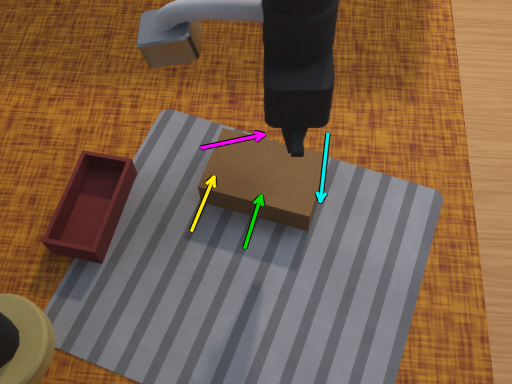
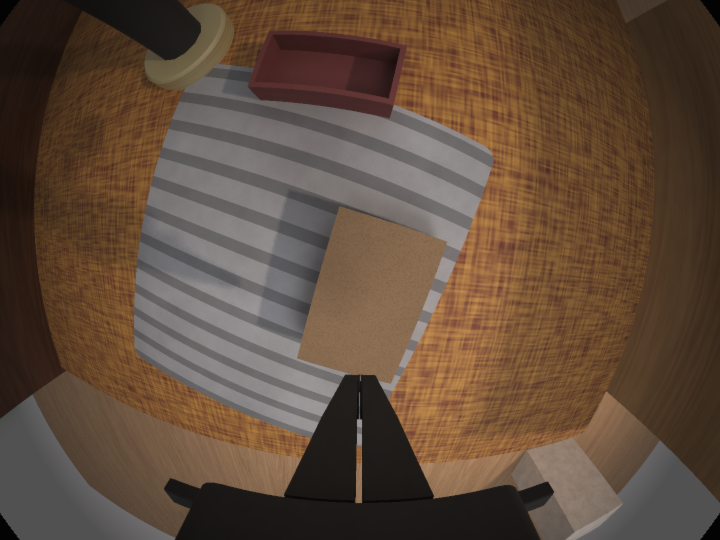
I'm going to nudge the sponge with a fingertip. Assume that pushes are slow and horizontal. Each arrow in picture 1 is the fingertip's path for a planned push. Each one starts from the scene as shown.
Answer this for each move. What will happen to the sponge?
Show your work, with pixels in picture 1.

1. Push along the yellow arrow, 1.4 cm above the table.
Center of mass: (264, 178)
Path: (191, 230) to (213, 177)
Looking along the push, its line passes 4.7 cm left of the center of mass.
Pushing on the left turns it clockwise.
Answer: It slides, and turns clockwise by about 20° (seen from above).

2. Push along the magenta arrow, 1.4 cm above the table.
Center of mass: (264, 178)
Path: (201, 147) to (263, 134)
Looking along the push, its line passes 5.0 cm left of the center of mass.
Pushing on the left turns it clockwise.
Answer: It slides, and turns clockwise by about 35° (seen from above).
